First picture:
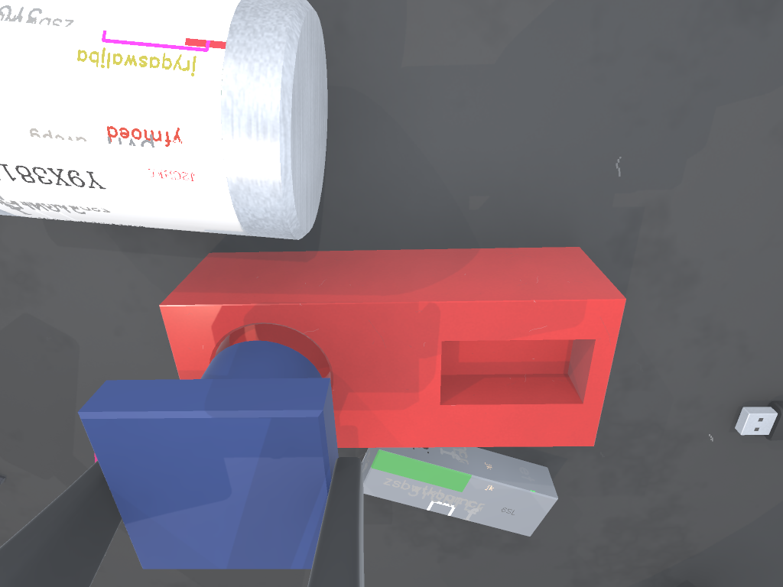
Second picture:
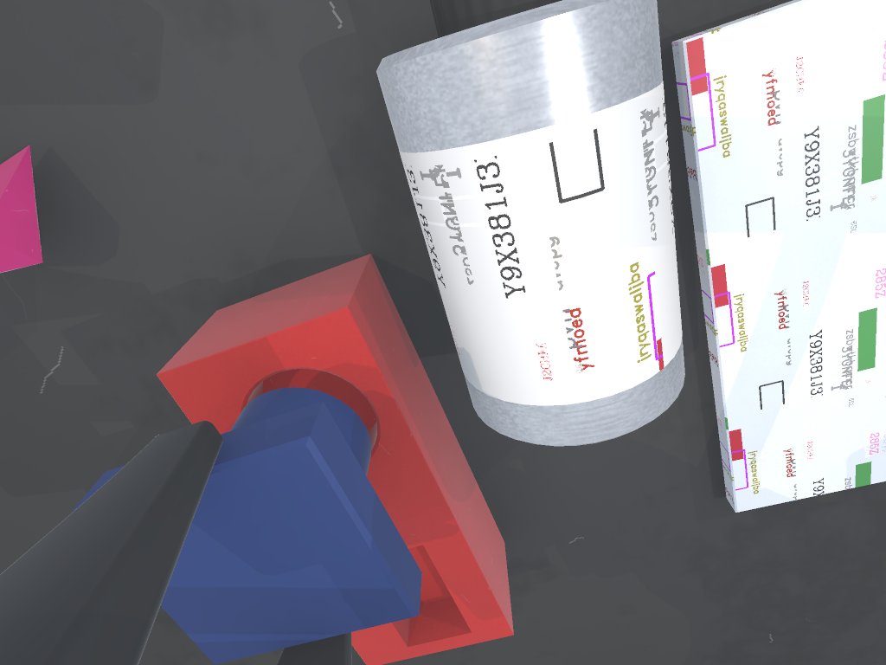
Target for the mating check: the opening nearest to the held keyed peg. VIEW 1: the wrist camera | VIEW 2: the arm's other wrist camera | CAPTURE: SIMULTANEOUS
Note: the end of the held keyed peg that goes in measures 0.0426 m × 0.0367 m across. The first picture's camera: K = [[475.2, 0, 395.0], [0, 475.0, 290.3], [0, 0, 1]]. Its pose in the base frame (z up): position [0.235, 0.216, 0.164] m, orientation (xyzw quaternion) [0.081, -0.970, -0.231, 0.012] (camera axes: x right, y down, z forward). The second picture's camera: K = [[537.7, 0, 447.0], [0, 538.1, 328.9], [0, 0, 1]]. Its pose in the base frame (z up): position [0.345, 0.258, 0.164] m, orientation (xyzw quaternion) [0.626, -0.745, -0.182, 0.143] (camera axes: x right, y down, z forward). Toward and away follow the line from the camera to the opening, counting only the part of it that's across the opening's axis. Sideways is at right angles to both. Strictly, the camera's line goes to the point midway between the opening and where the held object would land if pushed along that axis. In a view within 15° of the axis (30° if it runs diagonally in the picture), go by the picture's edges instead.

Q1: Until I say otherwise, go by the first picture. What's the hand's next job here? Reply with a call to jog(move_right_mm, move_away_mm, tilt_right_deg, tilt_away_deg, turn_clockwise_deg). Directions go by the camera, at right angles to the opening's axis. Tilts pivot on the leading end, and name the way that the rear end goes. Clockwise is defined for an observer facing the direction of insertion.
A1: jog(-0.1, -0.2, 0, 0, 0)
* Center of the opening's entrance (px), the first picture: (271, 375)
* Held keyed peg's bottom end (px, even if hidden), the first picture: (266, 389)
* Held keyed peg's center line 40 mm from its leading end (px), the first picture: (221, 500)
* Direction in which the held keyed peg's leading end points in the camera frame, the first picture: [0.01, -0.45, 0.89]
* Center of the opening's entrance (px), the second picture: (310, 427)
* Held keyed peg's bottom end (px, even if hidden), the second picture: (304, 443)
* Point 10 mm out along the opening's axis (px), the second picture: (301, 450)
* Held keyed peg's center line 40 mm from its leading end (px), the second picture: (254, 568)
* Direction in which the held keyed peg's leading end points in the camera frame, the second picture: [0.01, -0.45, 0.89]
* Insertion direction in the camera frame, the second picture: [0.01, -0.45, 0.89]
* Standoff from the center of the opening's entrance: 6.8 mm
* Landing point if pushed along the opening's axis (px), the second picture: (310, 427)
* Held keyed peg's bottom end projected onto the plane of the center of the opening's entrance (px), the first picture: (271, 376)
